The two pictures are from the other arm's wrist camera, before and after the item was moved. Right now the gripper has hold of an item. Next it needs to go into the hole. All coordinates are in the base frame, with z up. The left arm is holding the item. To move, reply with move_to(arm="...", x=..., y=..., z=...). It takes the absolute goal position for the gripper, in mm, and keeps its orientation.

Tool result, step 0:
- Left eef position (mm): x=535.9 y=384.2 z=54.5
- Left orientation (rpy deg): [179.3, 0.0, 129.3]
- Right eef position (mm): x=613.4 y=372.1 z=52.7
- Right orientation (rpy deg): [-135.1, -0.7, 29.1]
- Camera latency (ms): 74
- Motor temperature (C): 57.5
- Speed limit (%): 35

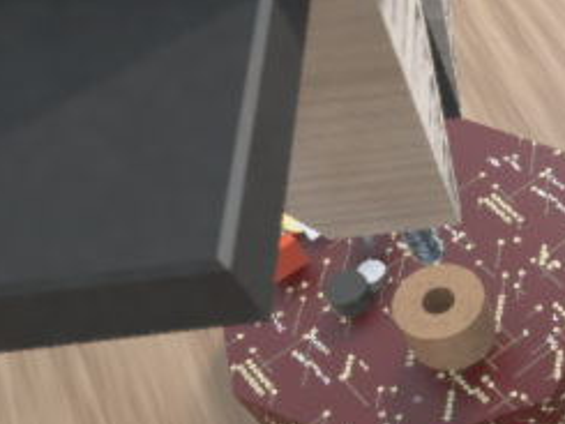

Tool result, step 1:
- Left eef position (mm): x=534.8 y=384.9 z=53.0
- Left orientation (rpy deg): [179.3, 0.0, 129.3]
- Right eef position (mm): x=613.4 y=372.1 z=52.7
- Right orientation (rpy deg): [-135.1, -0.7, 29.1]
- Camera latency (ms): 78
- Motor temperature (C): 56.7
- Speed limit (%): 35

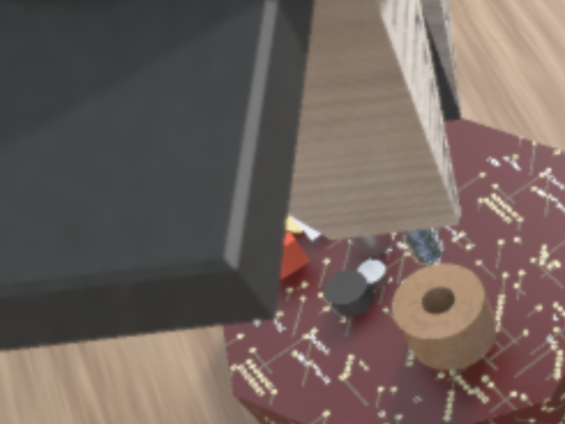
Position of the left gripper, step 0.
x=535.9 y=384.2 z=54.5
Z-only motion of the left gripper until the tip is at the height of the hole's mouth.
move_to(arm="left", x=534.8, y=384.9, z=39.9)
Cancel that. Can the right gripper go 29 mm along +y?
move_to(arm="right", x=613.4, y=401.1, z=52.7)
